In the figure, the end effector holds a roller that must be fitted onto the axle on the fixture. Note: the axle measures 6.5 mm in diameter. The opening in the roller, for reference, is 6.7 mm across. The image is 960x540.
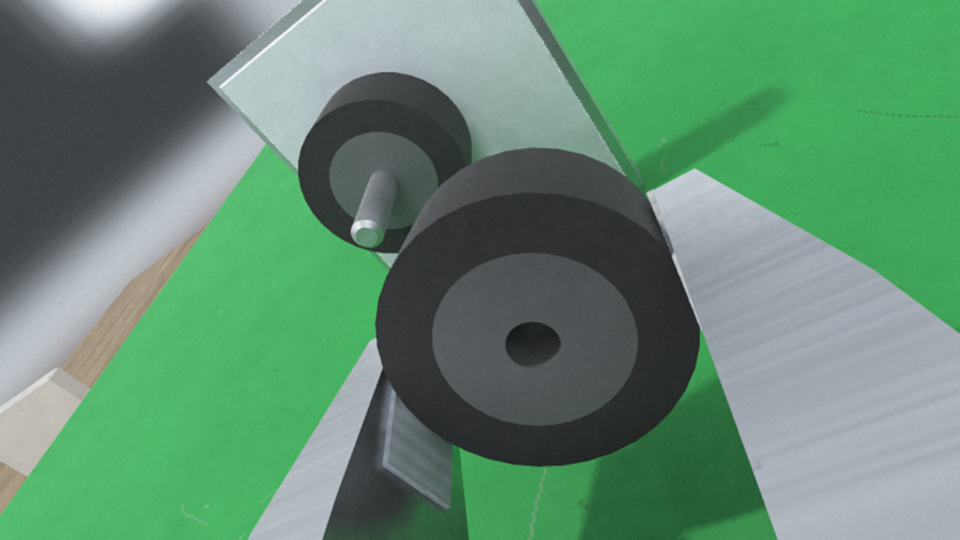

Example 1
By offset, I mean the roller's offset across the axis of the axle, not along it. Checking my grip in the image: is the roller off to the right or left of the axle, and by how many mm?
Right, 29 mm

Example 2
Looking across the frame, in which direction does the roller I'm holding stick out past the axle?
To the right.

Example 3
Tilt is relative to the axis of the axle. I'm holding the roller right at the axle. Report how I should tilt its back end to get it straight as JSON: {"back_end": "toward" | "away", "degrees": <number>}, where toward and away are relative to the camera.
{"back_end": "away", "degrees": 8}

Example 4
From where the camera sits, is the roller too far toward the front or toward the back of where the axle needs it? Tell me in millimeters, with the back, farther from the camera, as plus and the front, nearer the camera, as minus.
-16 mm

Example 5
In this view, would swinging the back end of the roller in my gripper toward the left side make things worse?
Yes
